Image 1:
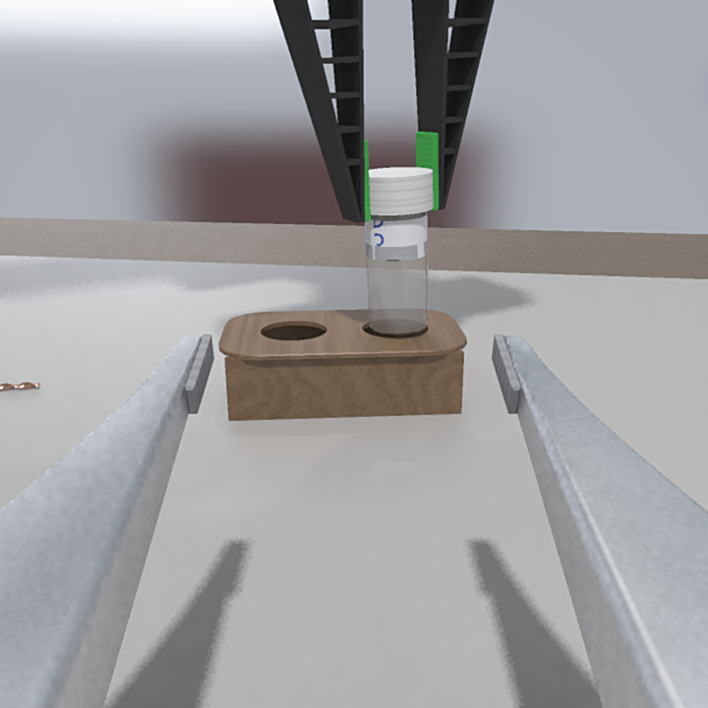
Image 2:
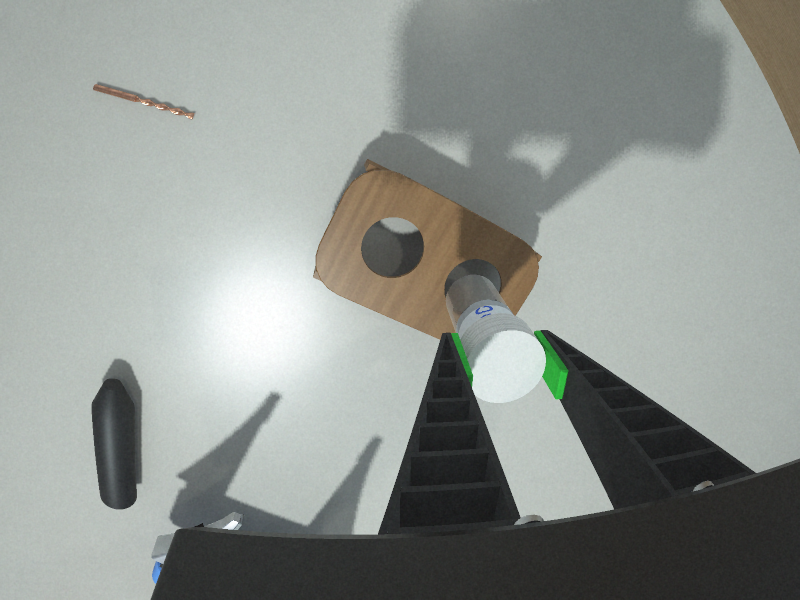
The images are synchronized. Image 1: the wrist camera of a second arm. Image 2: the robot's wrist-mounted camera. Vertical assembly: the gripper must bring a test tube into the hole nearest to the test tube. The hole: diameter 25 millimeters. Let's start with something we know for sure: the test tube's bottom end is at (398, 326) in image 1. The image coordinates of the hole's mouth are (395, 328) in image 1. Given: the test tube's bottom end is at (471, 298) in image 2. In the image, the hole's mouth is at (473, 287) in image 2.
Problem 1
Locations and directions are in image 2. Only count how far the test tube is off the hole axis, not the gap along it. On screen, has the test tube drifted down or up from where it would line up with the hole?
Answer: Down

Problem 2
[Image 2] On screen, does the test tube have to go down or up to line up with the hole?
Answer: Up

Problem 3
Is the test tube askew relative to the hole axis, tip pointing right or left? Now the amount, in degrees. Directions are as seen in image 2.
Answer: right, 3.0 degrees

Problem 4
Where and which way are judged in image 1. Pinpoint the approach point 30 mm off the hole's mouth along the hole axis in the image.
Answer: (396, 249)

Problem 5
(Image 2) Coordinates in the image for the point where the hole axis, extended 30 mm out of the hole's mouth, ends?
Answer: (494, 317)

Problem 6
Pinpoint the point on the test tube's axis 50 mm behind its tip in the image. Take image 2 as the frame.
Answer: (501, 358)

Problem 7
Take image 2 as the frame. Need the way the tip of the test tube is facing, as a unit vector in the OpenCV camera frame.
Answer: [-0.05, -0.39, 0.92]

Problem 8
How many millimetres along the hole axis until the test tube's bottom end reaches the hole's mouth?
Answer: 1.9 mm

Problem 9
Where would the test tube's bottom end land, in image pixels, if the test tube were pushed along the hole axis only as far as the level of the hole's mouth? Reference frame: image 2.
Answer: (470, 296)

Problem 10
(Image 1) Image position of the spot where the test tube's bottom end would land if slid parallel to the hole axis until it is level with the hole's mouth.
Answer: (398, 331)

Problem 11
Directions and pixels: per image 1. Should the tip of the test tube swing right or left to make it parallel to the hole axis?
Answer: left

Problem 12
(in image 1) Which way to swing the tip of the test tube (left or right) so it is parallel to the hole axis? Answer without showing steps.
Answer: left
